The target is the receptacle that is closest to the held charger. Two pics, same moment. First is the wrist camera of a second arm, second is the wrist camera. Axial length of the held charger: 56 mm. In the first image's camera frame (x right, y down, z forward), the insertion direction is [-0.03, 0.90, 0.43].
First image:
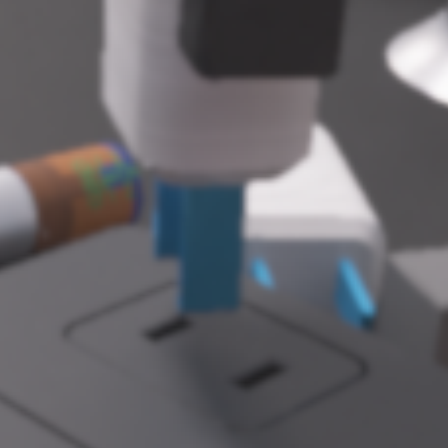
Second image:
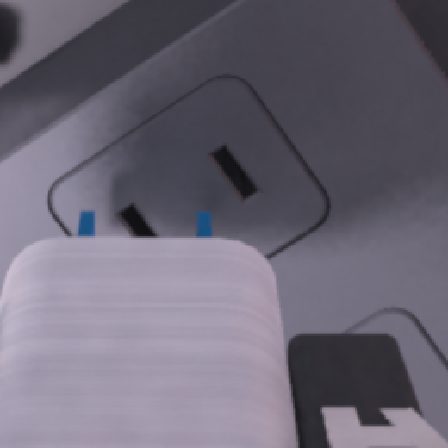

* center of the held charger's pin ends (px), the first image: (194, 283)
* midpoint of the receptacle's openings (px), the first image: (213, 349)
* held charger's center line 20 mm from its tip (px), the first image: (204, 106)
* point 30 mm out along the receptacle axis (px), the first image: (240, 81)
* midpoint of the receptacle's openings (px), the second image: (188, 203)
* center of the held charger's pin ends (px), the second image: (145, 235)
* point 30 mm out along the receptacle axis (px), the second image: (196, 336)
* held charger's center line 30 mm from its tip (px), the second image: (137, 388)
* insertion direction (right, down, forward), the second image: [0.00, -0.29, 0.96]
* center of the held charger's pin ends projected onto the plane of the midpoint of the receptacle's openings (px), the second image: (146, 215)
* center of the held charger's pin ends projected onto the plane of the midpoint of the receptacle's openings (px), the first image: (190, 328)
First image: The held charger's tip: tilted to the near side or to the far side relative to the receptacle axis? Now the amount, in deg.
near side, 1 degree
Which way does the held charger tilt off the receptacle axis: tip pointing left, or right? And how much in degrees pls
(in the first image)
right, 2 degrees
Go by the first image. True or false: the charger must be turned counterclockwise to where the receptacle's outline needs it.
True
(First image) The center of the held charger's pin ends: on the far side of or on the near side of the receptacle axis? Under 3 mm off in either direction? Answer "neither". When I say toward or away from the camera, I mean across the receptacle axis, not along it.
far side
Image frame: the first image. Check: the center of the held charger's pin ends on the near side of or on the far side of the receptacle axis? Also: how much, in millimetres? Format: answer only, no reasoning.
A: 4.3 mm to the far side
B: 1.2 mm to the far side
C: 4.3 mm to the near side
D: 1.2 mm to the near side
A
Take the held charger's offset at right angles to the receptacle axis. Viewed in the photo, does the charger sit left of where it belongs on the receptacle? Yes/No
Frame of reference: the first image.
Yes
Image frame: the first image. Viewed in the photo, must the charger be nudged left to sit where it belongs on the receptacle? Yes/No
No
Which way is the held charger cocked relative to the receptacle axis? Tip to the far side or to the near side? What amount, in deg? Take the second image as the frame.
near side, 1 degree
